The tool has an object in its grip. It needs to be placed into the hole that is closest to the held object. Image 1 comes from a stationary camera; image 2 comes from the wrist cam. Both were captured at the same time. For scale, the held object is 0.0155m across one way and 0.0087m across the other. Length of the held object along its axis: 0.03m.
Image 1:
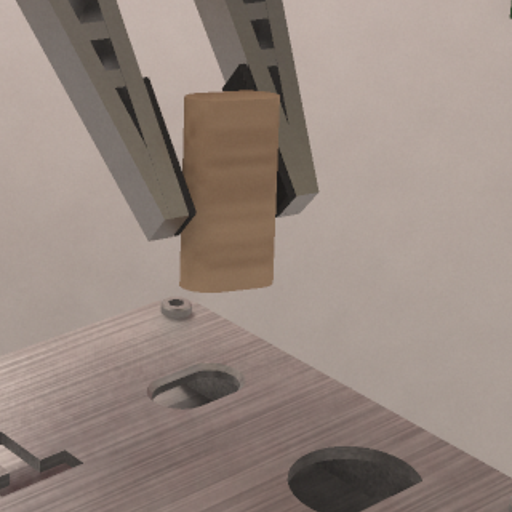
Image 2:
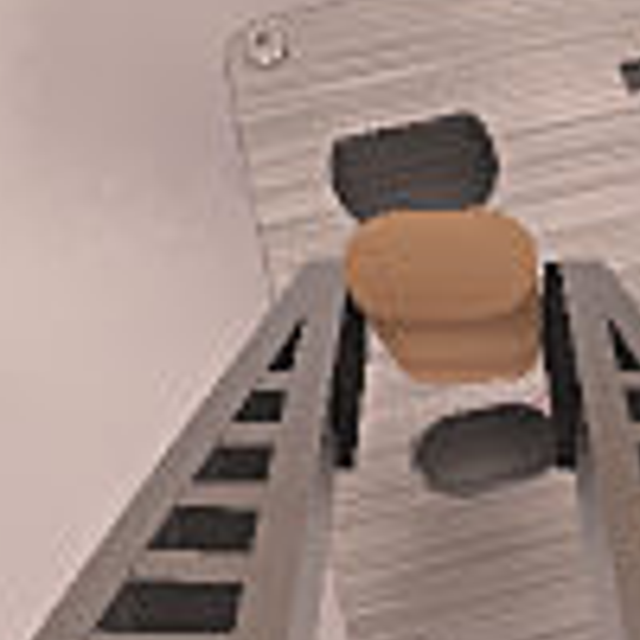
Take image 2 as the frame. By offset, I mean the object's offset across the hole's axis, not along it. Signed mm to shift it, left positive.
-2.5 mm

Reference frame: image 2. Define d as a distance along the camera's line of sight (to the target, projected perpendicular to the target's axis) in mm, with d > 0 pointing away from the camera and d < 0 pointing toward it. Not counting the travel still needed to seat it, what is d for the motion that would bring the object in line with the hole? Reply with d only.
-4.4

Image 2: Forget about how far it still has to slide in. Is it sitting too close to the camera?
No

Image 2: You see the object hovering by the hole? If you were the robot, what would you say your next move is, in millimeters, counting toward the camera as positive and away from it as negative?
+4.4 mm

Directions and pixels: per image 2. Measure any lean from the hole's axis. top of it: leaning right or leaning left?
left

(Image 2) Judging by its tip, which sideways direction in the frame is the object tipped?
Right

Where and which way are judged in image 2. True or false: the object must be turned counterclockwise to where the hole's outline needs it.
True

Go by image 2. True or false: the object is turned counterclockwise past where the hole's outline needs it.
False

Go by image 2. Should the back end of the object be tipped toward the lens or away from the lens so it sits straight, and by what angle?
Away from the lens, 10°
